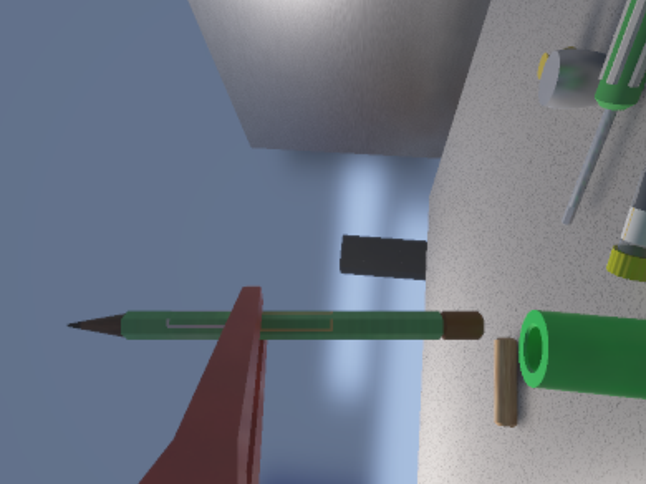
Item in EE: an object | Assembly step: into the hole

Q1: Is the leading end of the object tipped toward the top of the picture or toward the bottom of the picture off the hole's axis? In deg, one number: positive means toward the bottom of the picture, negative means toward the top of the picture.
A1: -5
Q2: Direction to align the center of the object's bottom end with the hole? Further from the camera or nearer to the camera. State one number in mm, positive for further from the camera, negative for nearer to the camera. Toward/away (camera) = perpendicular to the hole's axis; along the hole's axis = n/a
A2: -8.2
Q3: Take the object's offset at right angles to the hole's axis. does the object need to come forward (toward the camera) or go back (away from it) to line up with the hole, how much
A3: forward, 8.2 mm
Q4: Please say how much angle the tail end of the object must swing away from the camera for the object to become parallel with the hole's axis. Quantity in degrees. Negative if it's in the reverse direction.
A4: +5
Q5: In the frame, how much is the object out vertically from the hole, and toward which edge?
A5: 4.9 mm, toward the top edge
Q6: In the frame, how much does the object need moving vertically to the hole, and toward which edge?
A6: 4.9 mm, toward the bottom edge
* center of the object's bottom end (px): (480, 325)
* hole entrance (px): (532, 348)
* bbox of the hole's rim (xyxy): [524, 326, 541, 370]
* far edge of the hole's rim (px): (524, 346)
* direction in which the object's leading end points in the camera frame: [1.00, 0.00, 0.00]
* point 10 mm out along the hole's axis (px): (493, 344)
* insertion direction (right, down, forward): [0.99, 0.08, -0.09]
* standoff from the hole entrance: 11.5 mm
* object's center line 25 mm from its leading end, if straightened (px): (394, 317)
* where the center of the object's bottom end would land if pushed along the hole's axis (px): (522, 329)
